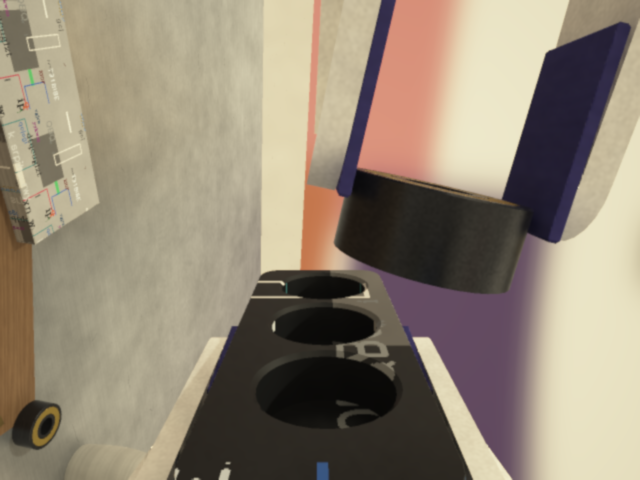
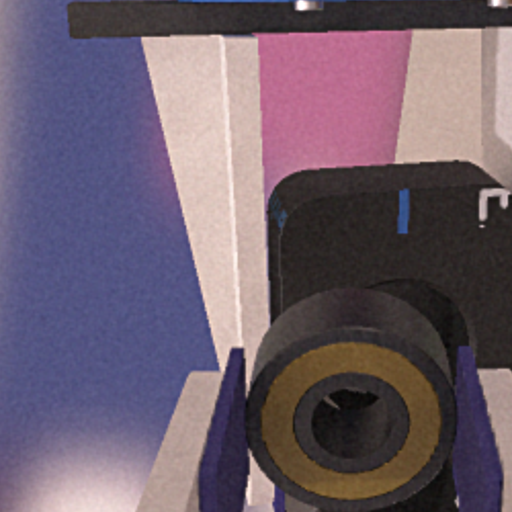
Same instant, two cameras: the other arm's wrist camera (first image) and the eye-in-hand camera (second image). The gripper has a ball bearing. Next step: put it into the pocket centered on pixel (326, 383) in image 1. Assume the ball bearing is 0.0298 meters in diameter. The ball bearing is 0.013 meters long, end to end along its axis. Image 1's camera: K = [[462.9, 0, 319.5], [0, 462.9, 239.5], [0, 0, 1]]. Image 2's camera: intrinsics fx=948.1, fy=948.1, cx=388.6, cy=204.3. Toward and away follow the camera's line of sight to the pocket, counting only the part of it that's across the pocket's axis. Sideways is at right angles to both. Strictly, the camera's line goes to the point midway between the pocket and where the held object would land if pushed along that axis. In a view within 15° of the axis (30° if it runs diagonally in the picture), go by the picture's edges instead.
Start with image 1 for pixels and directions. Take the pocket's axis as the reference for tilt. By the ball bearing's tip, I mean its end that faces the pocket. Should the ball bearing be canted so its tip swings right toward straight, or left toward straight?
Right

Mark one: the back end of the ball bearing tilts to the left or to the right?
right

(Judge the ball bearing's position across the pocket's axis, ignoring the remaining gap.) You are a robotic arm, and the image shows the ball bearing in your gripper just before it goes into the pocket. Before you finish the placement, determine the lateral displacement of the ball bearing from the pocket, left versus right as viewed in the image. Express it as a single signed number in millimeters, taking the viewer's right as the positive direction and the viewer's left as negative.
+17 mm

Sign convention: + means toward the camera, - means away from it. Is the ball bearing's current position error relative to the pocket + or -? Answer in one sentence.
The error is +.

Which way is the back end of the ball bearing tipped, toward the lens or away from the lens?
Away from the lens

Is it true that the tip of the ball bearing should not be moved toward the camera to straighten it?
Yes
